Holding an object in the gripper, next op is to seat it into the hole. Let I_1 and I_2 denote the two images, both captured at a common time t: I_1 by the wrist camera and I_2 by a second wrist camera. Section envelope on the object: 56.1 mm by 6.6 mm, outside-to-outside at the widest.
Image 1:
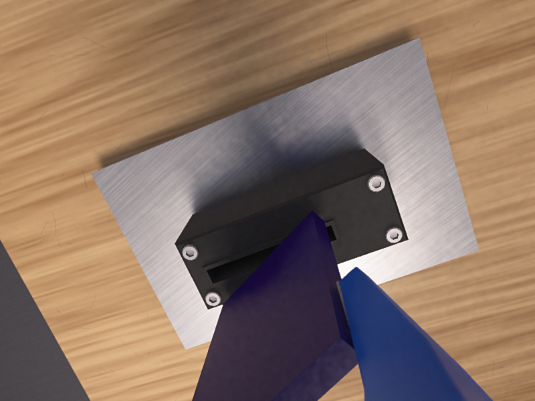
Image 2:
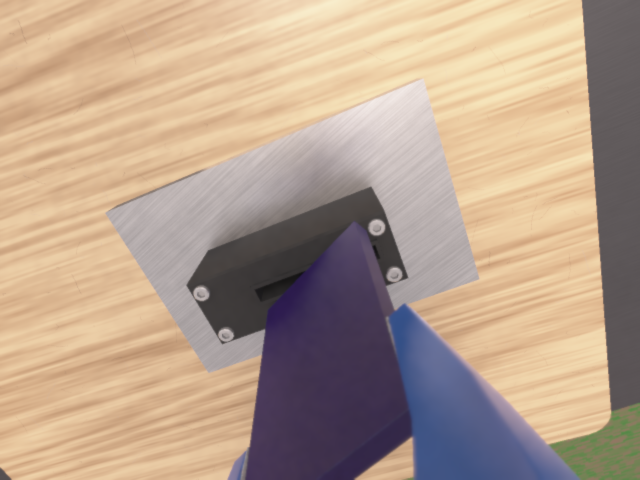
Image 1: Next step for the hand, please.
Tilt the object's tail end 3 degrees away from the camera, pivoting on its tip. Roll it 27 degrees clockwise, as seen from its tail end. Shift the object 0.8 mm left and 2.5 mm towards the camera. Then push it straight in.
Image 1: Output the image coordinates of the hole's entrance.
(270,255)
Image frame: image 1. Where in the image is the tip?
(272,263)
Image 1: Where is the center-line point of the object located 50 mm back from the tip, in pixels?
(265,327)
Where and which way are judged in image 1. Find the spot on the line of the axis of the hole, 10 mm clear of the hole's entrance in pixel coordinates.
(270,265)
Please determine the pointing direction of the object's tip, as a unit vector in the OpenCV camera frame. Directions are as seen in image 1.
[0.05, -0.23, 0.97]
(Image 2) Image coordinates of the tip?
(314,271)
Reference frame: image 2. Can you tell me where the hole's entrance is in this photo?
(316,274)
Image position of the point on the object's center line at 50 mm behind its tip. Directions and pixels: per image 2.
(319,352)
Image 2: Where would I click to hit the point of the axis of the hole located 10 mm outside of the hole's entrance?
(316,285)
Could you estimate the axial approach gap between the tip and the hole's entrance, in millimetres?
2.6 mm
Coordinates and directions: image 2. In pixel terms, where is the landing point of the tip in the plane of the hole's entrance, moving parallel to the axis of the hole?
(314,269)
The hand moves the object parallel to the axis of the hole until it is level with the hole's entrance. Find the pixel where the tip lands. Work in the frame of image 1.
(272,260)
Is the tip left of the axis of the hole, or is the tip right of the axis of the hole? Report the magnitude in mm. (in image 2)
Left, 0.7 mm
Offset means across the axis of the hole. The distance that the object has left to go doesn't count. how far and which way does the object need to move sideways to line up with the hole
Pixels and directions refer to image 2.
0.7 mm right
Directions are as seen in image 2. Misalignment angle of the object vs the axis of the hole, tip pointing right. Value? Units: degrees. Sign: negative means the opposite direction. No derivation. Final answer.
-1
